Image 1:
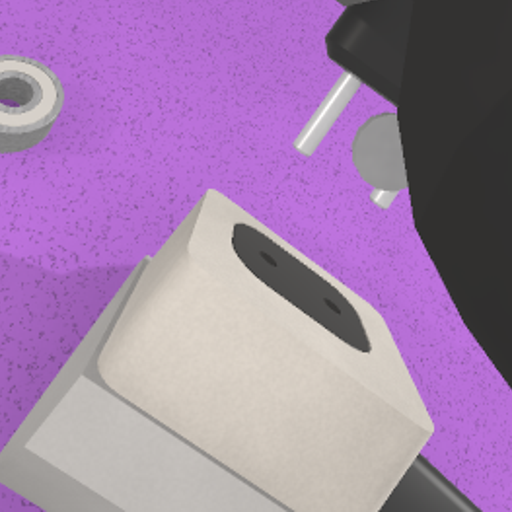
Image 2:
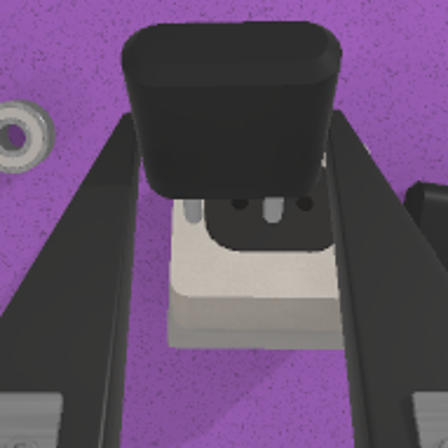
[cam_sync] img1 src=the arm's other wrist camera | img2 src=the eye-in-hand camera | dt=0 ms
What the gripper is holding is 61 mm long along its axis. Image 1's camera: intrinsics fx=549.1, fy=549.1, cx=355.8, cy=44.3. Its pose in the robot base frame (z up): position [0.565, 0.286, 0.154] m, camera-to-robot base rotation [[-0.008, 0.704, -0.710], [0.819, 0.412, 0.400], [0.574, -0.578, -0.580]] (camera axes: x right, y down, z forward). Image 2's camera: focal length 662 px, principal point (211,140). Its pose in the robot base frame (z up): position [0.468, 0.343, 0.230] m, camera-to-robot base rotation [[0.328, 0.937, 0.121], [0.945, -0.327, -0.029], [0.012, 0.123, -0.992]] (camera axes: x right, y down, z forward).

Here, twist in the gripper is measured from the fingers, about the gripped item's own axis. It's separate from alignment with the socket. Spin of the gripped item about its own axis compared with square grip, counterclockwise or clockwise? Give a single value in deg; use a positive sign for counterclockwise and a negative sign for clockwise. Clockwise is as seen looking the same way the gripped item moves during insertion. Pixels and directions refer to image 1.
0
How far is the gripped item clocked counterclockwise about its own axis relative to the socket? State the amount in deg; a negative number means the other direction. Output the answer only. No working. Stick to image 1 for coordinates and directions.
0
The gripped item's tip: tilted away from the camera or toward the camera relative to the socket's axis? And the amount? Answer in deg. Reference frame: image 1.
away, 2°
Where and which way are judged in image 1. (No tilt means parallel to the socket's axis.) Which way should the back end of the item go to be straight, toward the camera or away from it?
Away from the camera, by 2°.
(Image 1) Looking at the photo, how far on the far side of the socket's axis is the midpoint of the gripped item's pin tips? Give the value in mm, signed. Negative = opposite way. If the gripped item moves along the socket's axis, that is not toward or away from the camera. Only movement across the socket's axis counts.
-22.0
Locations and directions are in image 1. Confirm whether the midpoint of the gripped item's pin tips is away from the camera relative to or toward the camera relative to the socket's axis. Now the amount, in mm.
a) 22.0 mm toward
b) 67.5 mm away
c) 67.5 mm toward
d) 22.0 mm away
a
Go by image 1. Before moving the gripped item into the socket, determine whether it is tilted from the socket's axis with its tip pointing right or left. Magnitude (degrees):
right, 3°
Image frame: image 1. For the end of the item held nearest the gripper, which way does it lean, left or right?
left
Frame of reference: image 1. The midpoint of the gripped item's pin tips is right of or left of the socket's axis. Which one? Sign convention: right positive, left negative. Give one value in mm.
-7.0
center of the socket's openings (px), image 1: (300,282)
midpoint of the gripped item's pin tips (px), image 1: (339,178)
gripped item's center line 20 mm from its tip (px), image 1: (396,95)
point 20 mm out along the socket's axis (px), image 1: (354,212)
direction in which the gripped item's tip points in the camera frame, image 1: [-0.58, 0.81, -0.10]
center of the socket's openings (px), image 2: (272,202)
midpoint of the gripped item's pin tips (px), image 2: (233,216)
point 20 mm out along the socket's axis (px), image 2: (279,164)
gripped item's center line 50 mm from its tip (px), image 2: (231,83)
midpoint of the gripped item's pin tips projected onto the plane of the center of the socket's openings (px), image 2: (228,262)
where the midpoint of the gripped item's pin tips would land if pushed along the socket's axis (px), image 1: (256,285)
